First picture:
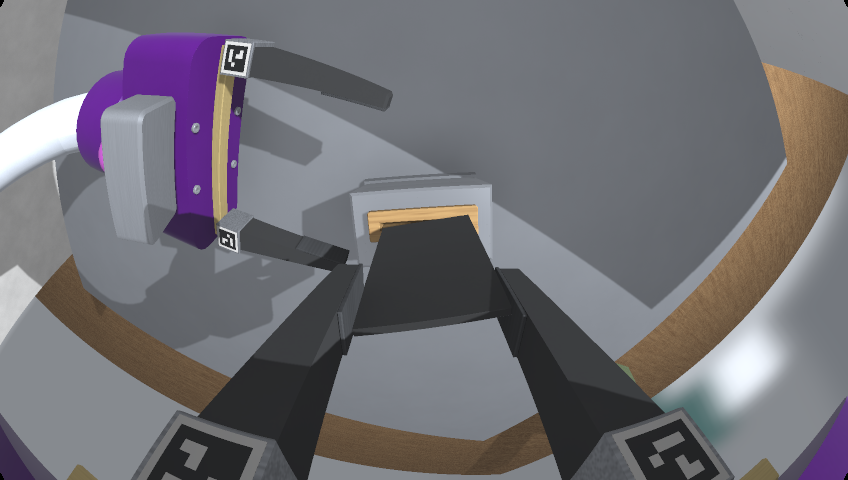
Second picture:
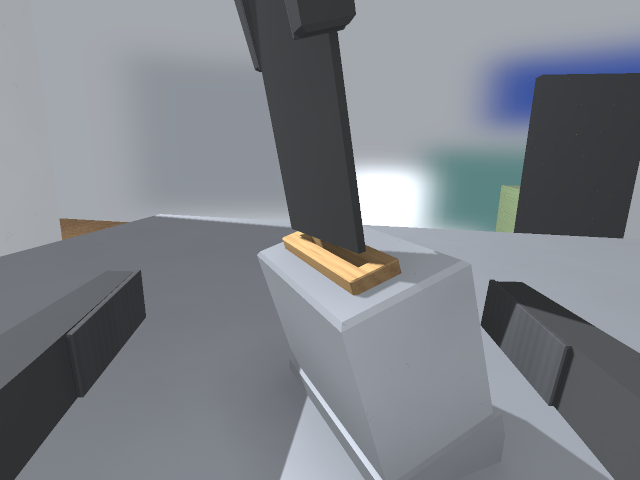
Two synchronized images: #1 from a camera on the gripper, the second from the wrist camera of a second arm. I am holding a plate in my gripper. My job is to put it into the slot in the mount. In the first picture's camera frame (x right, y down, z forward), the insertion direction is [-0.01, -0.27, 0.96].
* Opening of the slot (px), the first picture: (423, 224)
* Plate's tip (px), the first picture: (425, 223)
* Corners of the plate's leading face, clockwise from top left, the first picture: (382, 227), (468, 214), (468, 219), (383, 232)
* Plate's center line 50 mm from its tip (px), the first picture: (428, 274)
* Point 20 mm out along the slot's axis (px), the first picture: (423, 234)
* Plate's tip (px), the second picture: (323, 238)
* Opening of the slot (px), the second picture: (329, 246)
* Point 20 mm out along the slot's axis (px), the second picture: (313, 188)
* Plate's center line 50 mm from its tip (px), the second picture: (296, 74)
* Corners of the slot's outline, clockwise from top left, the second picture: (300, 235), (309, 231), (370, 261), (358, 266)
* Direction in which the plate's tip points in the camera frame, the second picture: [0.17, 0.94, 0.31]
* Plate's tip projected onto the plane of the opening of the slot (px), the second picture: (325, 246)
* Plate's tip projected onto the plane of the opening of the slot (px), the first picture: (425, 222)
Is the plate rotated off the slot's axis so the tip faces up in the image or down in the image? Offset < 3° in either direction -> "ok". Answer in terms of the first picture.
Up
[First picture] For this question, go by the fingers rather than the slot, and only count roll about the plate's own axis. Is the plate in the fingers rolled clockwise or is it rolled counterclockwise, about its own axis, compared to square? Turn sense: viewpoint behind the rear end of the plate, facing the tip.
Counterclockwise
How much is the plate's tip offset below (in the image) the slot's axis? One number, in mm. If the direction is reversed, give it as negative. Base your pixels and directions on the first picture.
-1.0
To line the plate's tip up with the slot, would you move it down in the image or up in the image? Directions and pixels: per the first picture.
Down
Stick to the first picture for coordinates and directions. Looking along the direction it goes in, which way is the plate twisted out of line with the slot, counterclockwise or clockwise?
It's twisted 6° counterclockwise out of line.
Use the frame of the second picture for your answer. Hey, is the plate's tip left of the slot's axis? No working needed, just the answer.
Yes
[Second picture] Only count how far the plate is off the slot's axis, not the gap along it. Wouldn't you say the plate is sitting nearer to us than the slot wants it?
No
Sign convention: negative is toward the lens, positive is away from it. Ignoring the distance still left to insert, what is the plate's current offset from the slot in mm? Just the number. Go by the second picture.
0.8
